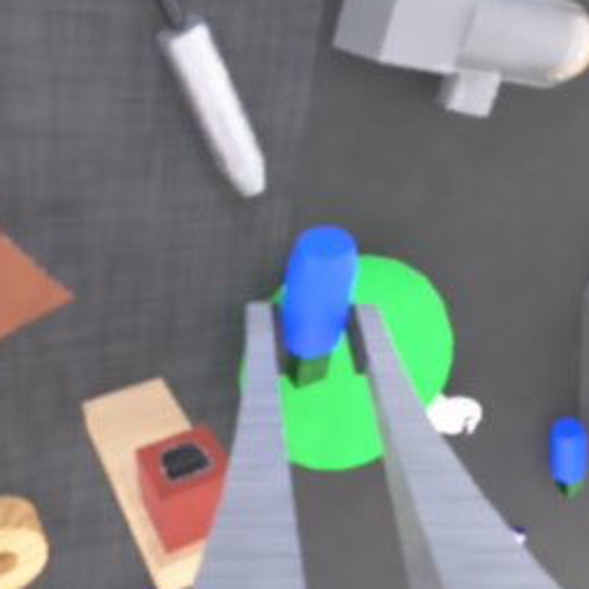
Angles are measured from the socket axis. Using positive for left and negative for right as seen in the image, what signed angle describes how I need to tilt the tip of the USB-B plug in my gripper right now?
-5°
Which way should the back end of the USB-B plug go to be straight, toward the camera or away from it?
Away from the camera, by 10°.
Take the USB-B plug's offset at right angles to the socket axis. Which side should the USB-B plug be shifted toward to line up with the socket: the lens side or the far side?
the lens side
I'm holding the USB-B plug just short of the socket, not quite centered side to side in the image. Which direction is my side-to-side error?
Rightward.
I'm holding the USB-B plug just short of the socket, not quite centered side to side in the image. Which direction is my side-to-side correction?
Leftward.
